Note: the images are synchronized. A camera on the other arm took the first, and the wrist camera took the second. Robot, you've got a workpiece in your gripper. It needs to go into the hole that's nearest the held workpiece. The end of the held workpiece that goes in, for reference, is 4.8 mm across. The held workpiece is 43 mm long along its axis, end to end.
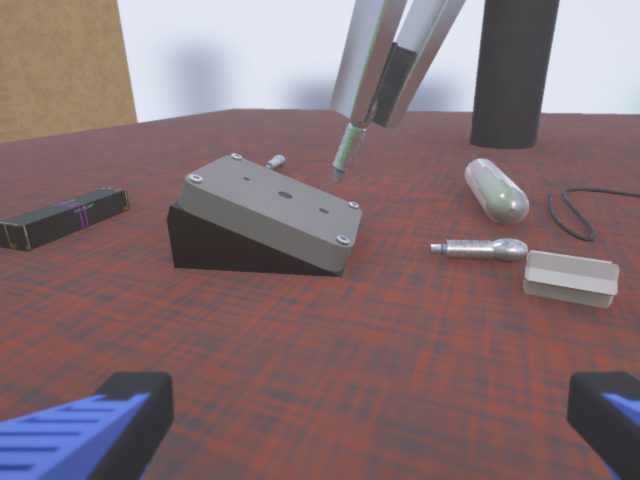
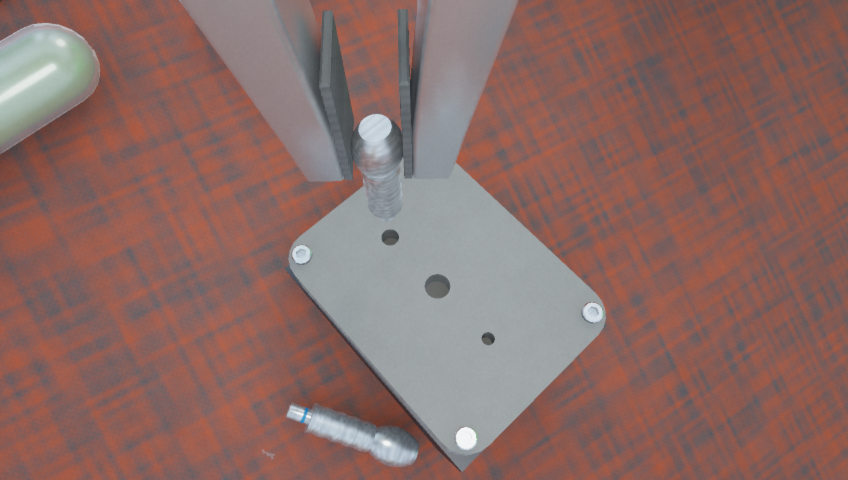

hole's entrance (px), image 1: [323, 211]
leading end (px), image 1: [336, 180]
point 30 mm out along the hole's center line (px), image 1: [345, 156]
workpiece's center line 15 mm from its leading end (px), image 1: [347, 152]
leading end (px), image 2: [386, 213]
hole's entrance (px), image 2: [390, 237]
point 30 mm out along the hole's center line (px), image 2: [384, 193]
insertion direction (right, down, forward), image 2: [0.00, 0.37, 0.93]
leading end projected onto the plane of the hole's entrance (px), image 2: [389, 237]
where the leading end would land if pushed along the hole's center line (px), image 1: [324, 211]
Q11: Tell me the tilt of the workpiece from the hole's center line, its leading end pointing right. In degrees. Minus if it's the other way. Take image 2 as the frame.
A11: 0
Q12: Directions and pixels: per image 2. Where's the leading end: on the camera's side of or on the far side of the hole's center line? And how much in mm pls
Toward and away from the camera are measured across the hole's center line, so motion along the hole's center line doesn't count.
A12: 0.0 mm
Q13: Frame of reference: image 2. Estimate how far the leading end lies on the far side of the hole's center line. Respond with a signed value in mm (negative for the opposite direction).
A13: 0.0
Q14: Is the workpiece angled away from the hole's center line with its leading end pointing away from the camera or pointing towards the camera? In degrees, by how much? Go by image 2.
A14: 0°
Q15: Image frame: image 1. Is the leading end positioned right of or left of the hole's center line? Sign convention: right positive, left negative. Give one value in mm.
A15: 0.0
